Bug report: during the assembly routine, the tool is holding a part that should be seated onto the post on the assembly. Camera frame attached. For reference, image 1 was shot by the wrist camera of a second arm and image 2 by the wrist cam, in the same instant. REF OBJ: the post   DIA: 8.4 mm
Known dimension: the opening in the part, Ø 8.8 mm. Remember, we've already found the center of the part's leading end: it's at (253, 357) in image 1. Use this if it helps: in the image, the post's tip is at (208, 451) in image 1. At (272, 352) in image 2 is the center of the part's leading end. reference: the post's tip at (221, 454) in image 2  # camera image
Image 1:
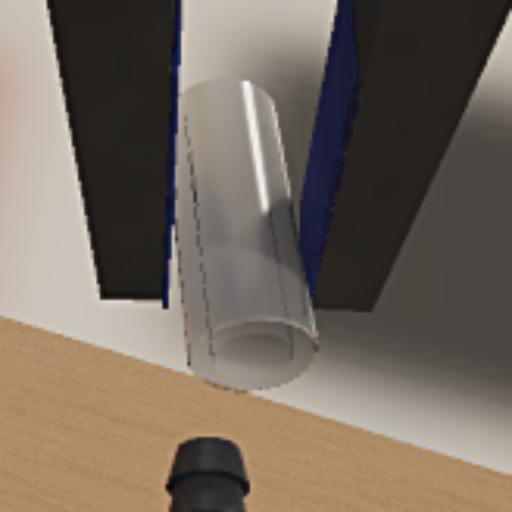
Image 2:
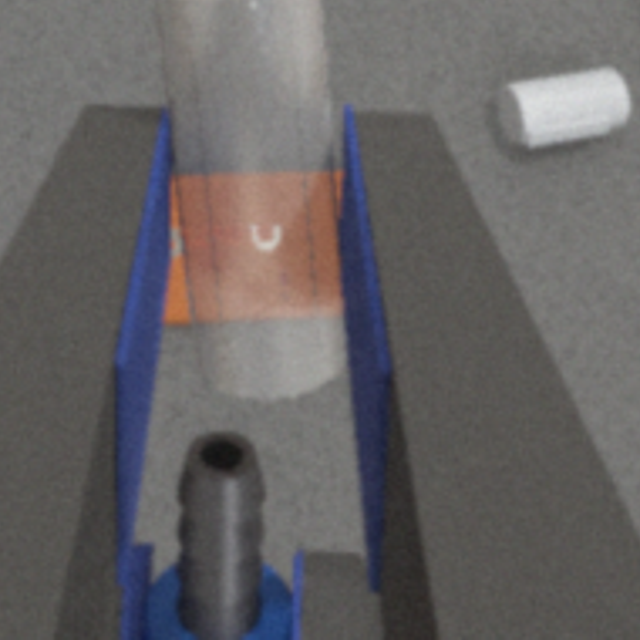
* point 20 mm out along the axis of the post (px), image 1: (213, 289)
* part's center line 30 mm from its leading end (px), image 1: (224, 153)
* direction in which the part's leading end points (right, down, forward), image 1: [0.09, 0.77, -0.63]
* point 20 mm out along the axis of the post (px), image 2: (224, 260)
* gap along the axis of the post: 11 mm
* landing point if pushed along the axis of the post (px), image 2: (270, 459)
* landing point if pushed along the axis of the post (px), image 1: (253, 452)

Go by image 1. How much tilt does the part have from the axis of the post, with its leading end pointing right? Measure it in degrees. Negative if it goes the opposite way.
7

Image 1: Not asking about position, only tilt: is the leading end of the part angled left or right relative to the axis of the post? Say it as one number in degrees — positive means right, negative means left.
7

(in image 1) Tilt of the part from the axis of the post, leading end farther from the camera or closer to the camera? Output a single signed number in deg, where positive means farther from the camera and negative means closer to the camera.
-2

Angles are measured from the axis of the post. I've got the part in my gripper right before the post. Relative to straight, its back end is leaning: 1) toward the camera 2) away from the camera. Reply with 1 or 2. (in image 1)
2

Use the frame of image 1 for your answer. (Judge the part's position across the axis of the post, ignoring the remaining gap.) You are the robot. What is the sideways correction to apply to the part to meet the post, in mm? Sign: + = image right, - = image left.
-4 mm

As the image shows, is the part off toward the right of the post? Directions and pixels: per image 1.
Yes

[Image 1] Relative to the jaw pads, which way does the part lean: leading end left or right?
right

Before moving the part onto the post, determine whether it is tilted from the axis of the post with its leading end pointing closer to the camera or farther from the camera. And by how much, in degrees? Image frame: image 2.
closer, 2°

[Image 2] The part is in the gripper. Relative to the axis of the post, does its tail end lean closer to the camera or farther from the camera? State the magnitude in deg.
farther, 2°
